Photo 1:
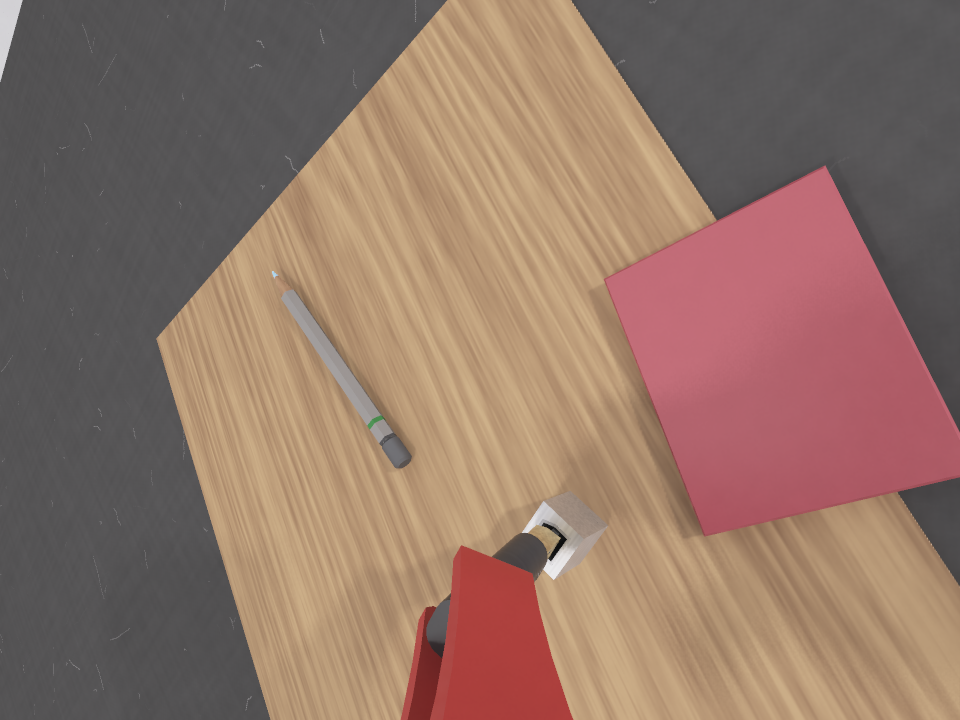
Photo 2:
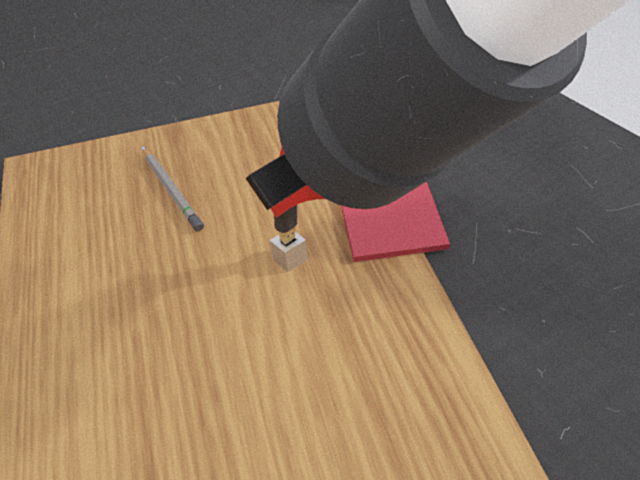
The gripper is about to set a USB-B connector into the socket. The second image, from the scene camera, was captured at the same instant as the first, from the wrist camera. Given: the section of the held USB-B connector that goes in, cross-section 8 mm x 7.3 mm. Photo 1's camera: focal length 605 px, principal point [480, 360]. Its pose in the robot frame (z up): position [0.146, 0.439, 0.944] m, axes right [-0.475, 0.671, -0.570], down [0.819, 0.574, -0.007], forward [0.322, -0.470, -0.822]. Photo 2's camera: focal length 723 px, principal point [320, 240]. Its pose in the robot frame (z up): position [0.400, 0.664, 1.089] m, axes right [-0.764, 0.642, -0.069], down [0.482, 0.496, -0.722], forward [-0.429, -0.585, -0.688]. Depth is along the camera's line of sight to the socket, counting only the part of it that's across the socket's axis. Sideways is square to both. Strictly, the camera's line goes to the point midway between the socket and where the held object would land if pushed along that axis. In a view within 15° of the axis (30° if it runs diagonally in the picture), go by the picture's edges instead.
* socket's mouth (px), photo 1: [548, 540]
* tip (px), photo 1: [543, 540]
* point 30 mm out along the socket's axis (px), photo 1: [487, 570]
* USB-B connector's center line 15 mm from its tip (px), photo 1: [520, 562]
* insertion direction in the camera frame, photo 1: [0.57, 0.01, 0.82]
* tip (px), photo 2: [286, 237]
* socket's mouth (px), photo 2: [287, 240]
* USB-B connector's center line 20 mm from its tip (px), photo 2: [285, 215]
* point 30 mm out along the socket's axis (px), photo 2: [282, 201]
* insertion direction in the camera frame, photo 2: [0.07, 0.72, 0.69]
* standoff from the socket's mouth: 2 mm
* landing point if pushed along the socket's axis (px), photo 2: [286, 239]
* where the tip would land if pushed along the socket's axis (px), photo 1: [546, 538]
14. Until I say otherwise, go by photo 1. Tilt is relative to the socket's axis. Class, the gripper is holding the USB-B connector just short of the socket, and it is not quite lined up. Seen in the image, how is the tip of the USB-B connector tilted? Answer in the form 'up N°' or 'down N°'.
up 9°
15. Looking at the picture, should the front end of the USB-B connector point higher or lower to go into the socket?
lower
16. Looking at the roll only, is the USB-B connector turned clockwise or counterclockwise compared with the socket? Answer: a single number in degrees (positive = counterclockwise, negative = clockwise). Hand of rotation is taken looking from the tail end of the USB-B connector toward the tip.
3
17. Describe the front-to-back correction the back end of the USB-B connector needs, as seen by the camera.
Leaning away from the camera
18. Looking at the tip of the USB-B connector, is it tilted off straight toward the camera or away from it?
Away
